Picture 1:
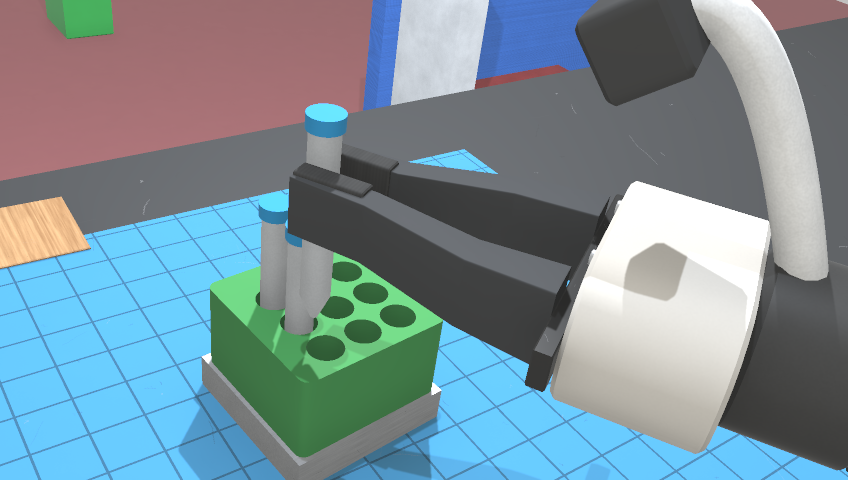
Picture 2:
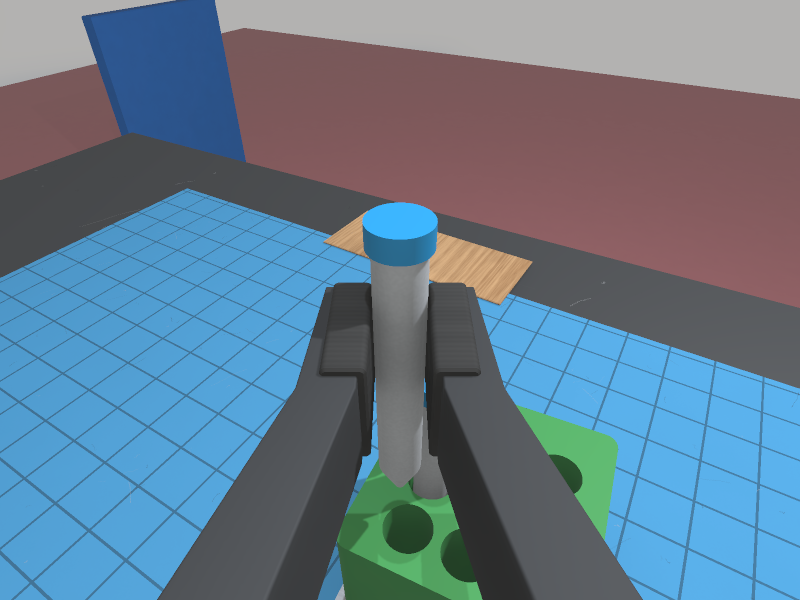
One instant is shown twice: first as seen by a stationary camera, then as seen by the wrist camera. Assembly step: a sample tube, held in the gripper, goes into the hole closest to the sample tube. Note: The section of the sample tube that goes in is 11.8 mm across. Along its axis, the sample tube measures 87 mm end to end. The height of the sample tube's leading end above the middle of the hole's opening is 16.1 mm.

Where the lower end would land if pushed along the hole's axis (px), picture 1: (311,346)
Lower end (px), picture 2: (400,482)
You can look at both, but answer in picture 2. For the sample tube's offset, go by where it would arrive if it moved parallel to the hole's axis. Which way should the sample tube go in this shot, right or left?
It should go right.
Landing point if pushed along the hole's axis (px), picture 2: (400,512)
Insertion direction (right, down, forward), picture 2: [0.00, 0.79, 0.61]
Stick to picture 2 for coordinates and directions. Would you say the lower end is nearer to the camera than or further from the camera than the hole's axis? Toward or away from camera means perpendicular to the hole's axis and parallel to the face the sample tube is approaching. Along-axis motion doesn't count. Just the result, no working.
Further
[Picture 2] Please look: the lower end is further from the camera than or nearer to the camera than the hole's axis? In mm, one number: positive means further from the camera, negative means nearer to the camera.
5.1
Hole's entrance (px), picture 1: (325,347)
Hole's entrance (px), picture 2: (407,528)
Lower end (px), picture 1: (313,315)
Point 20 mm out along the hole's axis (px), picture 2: (408,491)
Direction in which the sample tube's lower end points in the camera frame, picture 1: [-0.12, 0.83, 0.55]
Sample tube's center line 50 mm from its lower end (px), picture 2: (400,360)
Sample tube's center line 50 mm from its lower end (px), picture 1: (320,206)
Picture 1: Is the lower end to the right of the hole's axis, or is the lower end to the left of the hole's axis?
Left
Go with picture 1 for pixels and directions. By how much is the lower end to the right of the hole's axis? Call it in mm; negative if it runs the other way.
-5.6
